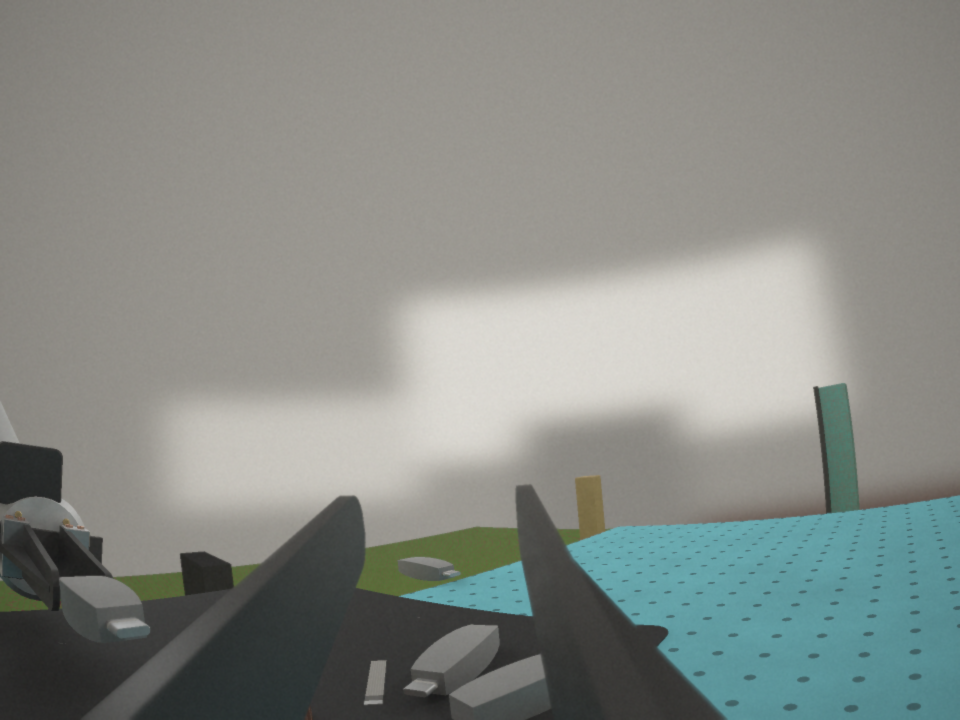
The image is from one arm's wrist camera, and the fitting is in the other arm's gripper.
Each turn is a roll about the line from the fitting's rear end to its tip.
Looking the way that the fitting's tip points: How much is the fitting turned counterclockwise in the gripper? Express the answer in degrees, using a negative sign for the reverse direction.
-7

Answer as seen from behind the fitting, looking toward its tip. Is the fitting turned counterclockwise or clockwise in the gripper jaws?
clockwise

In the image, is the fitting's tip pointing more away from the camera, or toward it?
toward
